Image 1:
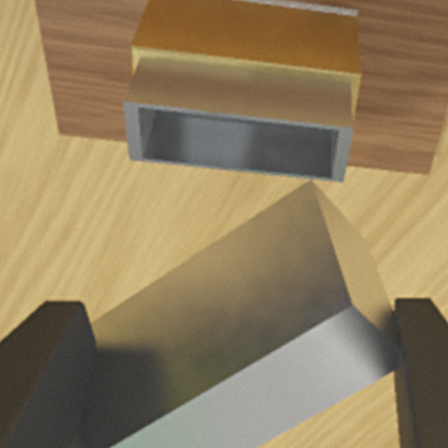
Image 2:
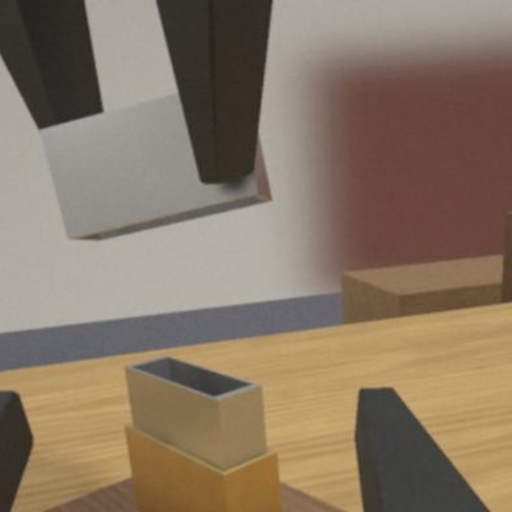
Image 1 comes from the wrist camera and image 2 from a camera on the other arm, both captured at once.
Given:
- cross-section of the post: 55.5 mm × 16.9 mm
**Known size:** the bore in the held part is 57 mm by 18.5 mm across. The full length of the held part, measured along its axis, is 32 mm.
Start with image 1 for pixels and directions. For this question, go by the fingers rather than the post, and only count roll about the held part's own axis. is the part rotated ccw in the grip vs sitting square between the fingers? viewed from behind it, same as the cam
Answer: yes
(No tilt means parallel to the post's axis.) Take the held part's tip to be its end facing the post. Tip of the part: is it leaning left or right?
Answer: Left.
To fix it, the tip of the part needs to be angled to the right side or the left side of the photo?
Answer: It needs to be angled to the right side.
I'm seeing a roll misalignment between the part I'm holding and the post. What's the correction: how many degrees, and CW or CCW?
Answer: 39° CW
